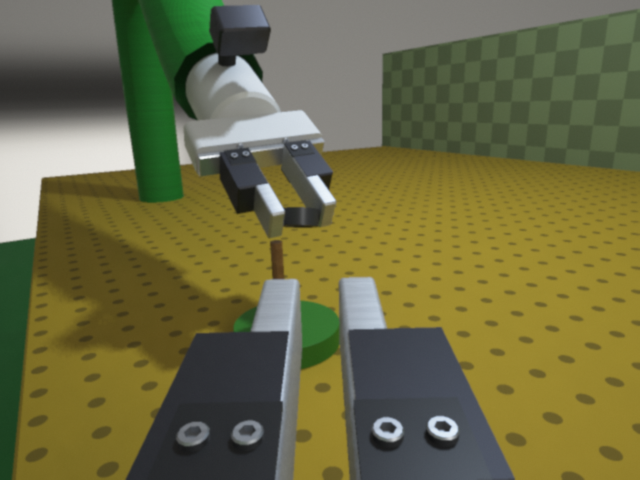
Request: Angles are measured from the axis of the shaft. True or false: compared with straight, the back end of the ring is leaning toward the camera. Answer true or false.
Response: false

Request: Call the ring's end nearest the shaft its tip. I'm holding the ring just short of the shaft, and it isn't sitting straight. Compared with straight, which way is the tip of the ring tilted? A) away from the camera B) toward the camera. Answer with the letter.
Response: B

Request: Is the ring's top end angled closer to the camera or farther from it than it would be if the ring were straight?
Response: It's angled farther from the camera.

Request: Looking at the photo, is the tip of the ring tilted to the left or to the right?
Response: To the left.

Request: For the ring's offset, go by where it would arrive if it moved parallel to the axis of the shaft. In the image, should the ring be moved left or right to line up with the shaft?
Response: Left
